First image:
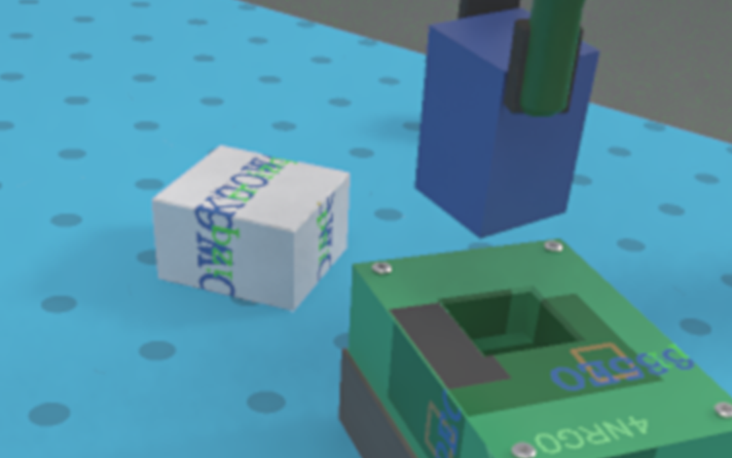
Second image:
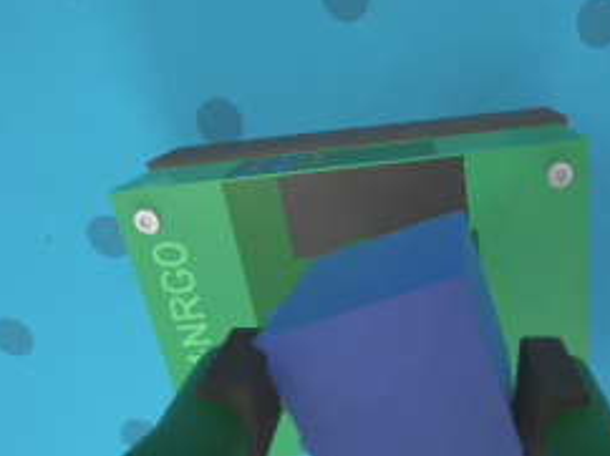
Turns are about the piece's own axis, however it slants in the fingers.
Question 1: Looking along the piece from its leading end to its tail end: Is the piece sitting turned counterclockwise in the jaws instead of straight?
No
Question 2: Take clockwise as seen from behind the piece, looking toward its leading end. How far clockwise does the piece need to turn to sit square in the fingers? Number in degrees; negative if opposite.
22
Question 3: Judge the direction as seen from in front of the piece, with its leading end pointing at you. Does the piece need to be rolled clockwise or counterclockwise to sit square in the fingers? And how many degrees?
Counterclockwise, 22°
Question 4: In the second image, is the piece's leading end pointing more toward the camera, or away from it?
Away
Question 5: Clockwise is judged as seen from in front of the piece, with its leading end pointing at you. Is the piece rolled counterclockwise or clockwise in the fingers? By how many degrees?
Clockwise, 22°
